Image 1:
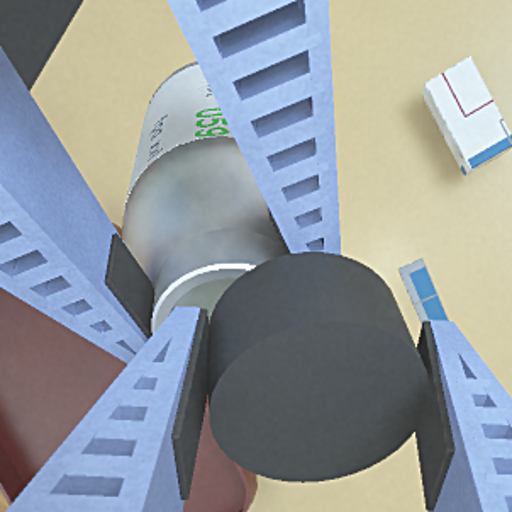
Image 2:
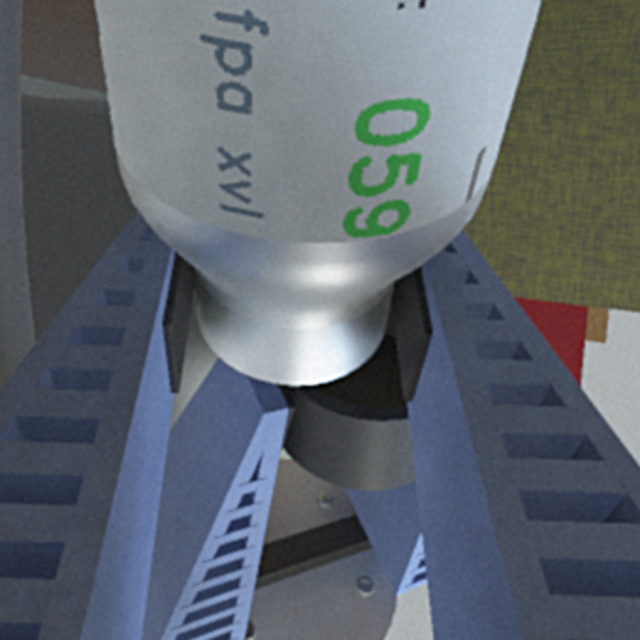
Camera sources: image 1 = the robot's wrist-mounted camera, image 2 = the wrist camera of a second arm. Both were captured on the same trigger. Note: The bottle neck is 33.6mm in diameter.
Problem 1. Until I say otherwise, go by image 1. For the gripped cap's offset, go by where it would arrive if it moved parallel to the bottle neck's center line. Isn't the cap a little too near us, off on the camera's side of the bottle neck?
Yes
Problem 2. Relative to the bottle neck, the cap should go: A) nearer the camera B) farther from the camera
B
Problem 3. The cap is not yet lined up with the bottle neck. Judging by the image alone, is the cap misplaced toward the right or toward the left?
Toward the right
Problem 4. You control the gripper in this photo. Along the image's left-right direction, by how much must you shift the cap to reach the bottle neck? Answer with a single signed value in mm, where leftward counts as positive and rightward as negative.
+14.9 mm
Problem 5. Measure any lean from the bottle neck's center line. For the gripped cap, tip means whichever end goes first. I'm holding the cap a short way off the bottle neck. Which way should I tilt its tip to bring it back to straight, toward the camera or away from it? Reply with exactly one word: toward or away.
toward
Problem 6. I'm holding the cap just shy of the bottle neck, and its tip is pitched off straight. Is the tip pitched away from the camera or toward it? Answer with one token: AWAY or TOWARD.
AWAY
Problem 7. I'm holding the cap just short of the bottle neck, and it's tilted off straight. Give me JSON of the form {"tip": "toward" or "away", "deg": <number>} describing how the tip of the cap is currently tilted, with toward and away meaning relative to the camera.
{"tip": "away", "deg": 2}
